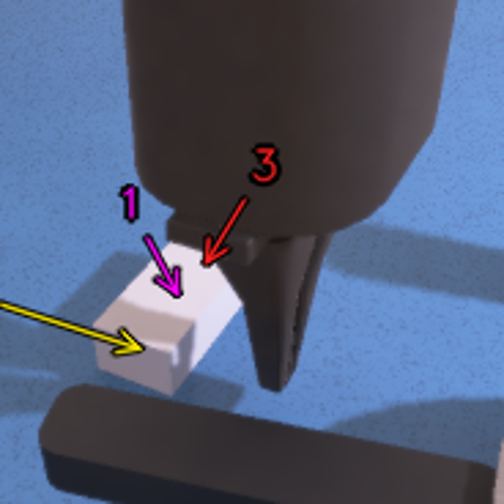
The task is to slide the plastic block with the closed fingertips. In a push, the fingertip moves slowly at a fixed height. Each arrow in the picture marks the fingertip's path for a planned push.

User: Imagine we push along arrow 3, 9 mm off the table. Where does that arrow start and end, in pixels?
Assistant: From (244, 199) to (206, 262)

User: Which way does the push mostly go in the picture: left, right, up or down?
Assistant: down

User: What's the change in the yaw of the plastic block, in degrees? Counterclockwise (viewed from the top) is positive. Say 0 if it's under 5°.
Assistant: 0
